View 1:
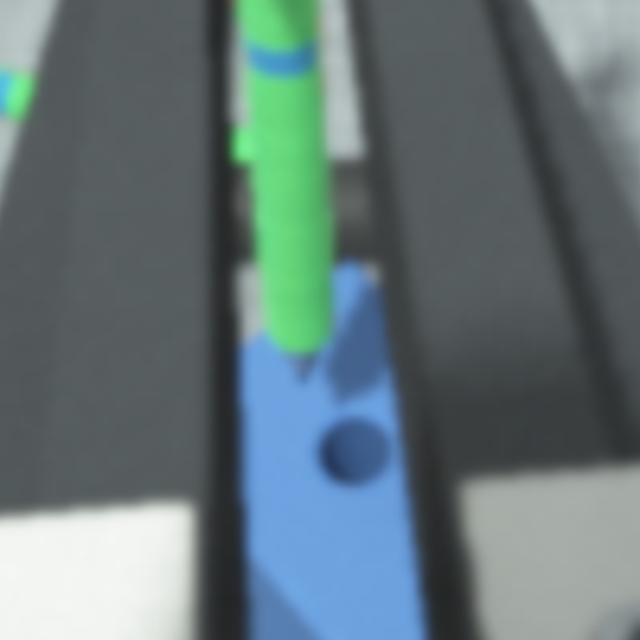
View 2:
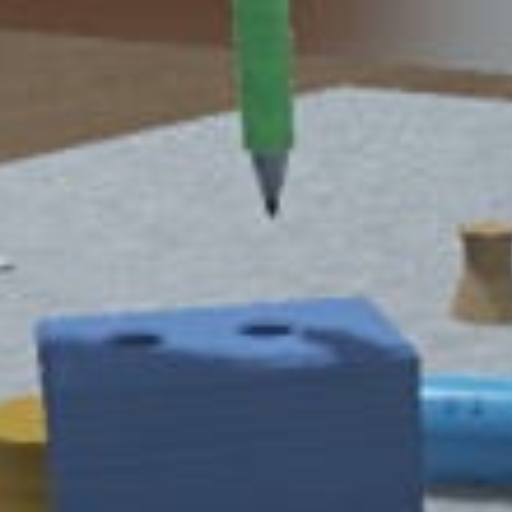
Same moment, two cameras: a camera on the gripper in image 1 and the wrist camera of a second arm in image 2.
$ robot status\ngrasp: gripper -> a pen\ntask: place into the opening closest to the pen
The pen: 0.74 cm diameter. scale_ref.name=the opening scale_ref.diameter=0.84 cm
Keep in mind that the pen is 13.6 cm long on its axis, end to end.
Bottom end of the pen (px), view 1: (304, 380)
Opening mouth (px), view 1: (354, 447)
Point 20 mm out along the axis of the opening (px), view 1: (338, 350)
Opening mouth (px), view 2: (267, 327)
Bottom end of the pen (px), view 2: (272, 219)
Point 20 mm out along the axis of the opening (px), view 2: (259, 193)
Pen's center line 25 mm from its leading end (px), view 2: (263, 46)
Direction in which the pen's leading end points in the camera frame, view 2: [-0.04, 0.90, 0.43]
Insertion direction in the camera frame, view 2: [-0.02, 0.93, 0.36]
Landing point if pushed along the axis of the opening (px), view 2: (278, 320)
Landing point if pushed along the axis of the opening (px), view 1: (317, 453)

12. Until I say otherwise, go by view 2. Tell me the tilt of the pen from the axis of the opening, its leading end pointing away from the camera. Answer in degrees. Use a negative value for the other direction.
4.4

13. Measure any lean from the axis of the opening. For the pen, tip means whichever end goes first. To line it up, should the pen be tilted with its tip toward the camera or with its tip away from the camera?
Tilt it 4.4° with its tip toward the camera.

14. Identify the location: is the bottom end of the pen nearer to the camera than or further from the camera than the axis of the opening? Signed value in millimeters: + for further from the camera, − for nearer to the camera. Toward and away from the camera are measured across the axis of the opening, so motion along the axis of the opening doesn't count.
3.8

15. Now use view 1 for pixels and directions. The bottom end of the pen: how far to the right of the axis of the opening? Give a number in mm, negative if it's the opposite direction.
-4.2

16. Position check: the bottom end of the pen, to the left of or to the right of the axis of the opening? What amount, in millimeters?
Left, 4.2 mm

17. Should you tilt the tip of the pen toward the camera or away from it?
away

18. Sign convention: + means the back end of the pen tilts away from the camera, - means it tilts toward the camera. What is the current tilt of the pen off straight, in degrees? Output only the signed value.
+1.6
